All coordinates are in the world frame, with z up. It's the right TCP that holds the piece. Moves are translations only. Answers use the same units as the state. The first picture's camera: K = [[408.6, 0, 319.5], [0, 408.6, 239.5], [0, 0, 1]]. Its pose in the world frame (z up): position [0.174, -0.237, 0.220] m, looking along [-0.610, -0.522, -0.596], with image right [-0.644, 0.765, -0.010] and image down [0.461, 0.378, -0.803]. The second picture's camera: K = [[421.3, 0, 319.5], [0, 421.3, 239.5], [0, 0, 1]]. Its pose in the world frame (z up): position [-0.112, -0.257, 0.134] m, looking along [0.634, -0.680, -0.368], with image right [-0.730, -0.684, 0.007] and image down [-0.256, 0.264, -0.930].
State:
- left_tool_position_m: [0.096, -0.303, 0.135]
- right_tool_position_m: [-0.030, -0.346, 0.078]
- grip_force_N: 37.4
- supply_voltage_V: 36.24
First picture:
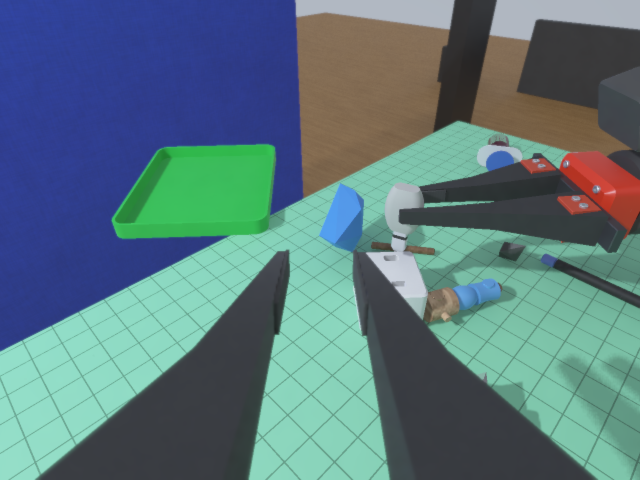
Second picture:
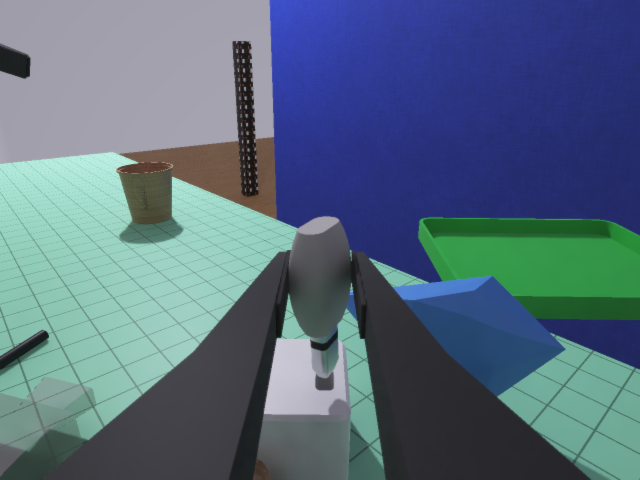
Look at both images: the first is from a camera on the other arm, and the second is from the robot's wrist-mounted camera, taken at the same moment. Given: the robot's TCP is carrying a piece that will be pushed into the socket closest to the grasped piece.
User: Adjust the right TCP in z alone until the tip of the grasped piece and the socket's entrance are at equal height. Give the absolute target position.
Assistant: [-0.030, -0.346, 0.071]

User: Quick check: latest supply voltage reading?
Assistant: 36.24 V
